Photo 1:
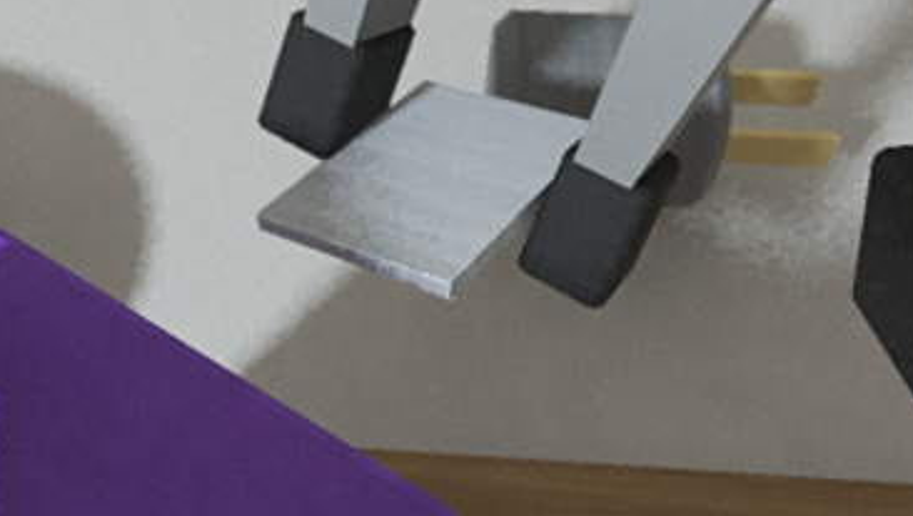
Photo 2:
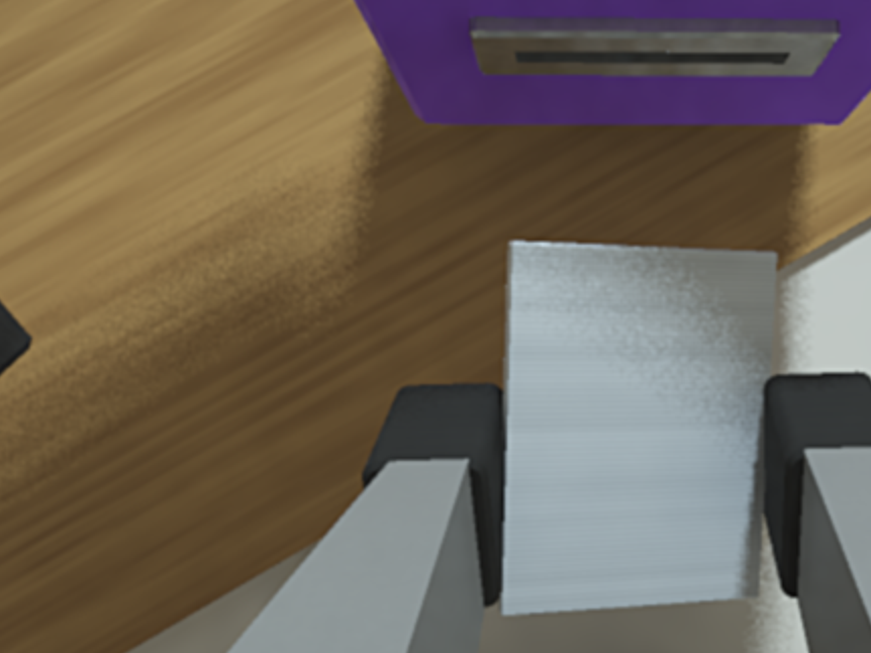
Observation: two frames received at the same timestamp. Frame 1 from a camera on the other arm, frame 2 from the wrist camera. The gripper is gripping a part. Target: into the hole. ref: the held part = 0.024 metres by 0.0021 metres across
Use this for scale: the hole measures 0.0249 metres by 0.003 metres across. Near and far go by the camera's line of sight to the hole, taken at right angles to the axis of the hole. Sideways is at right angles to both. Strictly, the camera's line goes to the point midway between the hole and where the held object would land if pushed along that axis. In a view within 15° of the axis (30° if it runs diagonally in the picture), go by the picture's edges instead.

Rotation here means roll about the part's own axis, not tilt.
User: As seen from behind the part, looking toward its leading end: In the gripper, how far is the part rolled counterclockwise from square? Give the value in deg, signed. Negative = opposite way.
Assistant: -17
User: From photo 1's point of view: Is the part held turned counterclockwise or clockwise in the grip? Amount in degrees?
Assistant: 17 degrees counterclockwise
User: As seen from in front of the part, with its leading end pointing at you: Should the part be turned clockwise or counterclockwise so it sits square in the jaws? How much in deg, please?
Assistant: 17 degrees clockwise
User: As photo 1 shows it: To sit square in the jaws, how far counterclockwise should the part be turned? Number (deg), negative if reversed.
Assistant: -17
